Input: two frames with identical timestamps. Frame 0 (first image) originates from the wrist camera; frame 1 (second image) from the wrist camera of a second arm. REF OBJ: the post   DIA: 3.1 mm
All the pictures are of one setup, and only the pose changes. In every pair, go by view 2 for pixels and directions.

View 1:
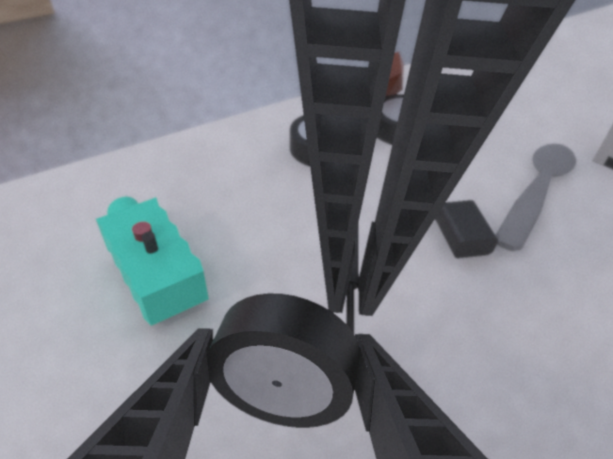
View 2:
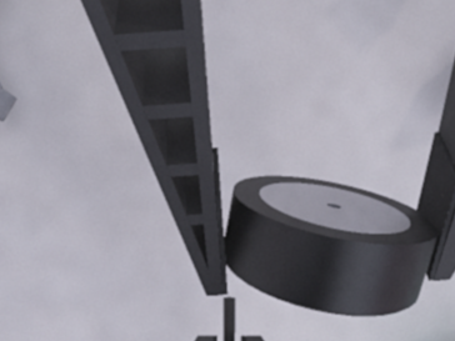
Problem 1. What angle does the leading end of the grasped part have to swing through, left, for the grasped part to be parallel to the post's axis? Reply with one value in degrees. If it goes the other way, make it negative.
-10
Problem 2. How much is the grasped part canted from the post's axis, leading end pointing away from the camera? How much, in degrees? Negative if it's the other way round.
10
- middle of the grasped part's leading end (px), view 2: (318,271)

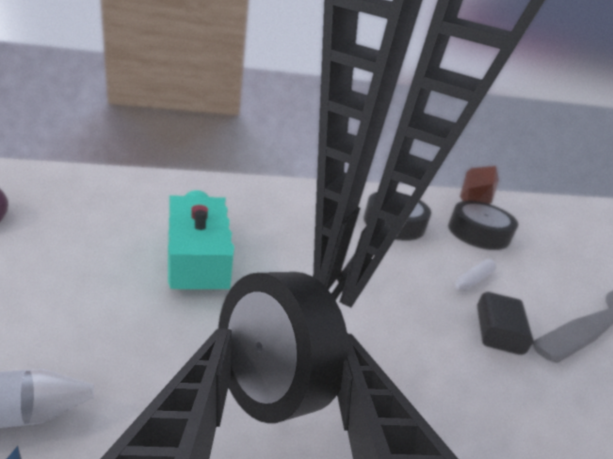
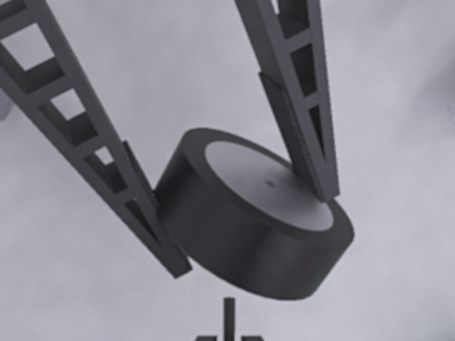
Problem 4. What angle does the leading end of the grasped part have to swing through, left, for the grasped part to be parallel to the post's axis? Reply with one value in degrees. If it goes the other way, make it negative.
-29
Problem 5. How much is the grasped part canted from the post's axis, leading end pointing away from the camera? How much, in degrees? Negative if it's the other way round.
20
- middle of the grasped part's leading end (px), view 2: (236,237)

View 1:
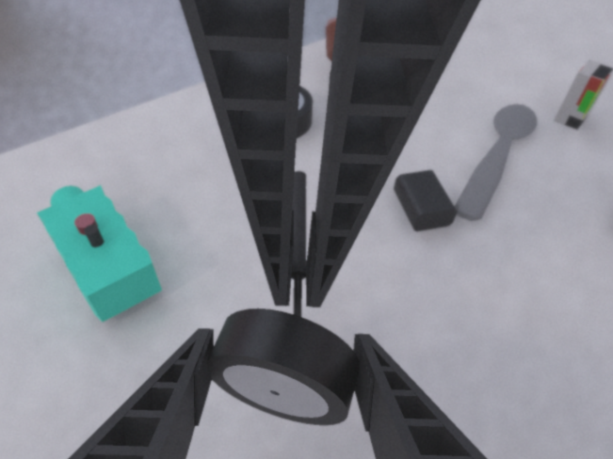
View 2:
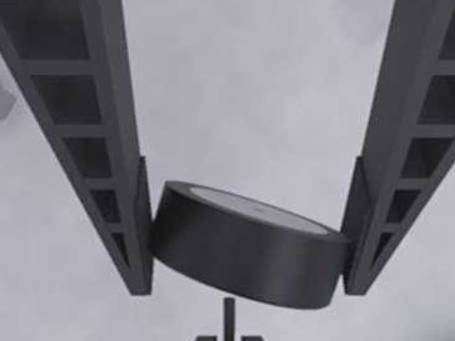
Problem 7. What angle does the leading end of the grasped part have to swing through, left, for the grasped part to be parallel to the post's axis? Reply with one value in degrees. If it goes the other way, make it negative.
-17
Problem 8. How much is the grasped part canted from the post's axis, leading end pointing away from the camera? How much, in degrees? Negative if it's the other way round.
0
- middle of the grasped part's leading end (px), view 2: (238,273)

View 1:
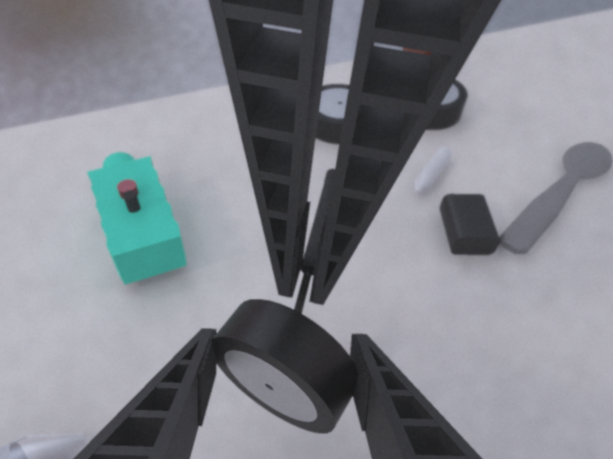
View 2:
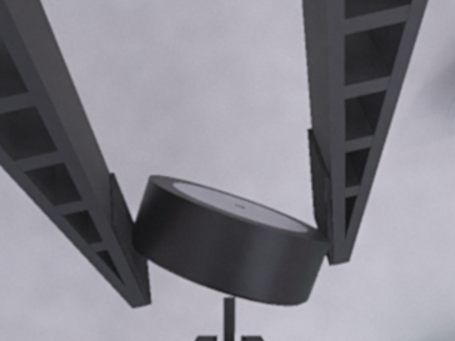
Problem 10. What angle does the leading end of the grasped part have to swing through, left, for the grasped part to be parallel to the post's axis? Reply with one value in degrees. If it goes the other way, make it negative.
-19
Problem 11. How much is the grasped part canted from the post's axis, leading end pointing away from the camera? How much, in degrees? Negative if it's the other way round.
1
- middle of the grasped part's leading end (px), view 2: (218,268)

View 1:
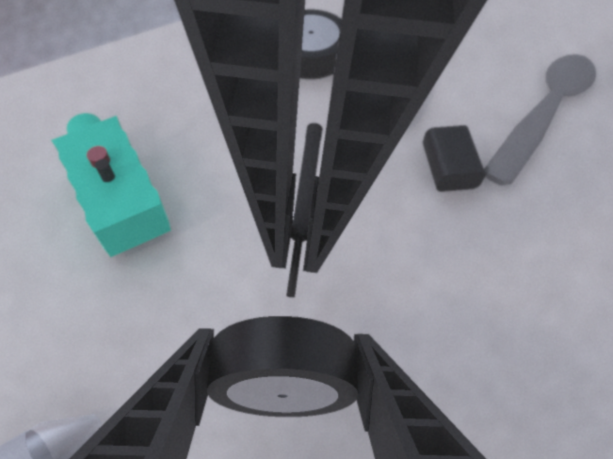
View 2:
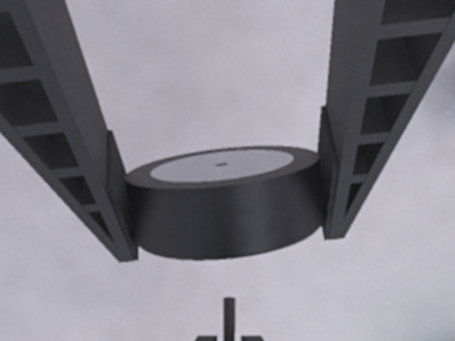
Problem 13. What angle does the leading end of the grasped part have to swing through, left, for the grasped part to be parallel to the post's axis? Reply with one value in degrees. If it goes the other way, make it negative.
6
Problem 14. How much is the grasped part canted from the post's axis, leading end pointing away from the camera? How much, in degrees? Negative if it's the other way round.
9
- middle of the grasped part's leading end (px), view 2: (228,229)

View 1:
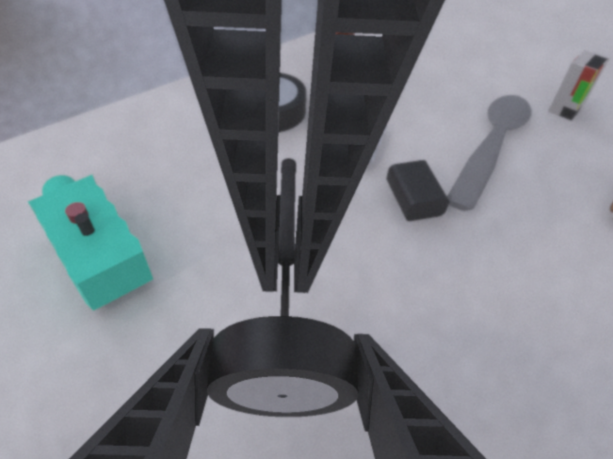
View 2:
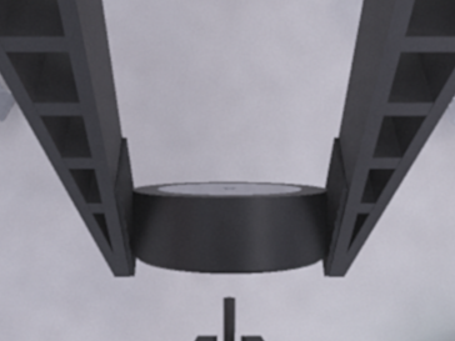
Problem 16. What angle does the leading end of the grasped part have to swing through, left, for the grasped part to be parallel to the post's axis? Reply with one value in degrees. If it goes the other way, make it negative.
0
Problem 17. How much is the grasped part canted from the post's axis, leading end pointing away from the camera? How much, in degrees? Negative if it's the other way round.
0
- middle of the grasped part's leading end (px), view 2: (229,255)
